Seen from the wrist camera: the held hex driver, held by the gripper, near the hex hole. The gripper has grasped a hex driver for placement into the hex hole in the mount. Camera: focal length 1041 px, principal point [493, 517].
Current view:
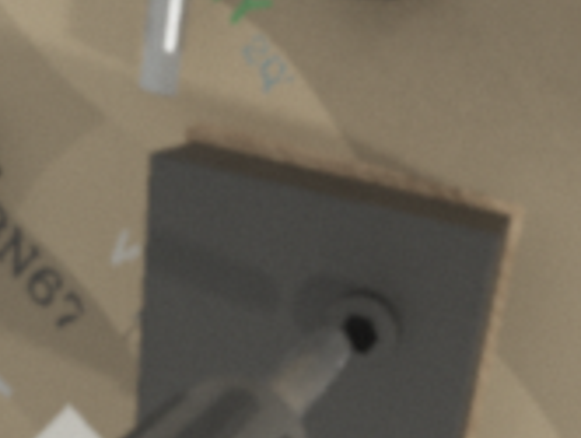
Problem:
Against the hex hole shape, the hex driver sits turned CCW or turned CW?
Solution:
CCW
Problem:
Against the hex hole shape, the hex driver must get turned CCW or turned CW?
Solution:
CW
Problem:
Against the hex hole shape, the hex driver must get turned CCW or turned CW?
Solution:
CW
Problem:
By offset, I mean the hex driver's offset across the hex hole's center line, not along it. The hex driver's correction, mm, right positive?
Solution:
4 mm
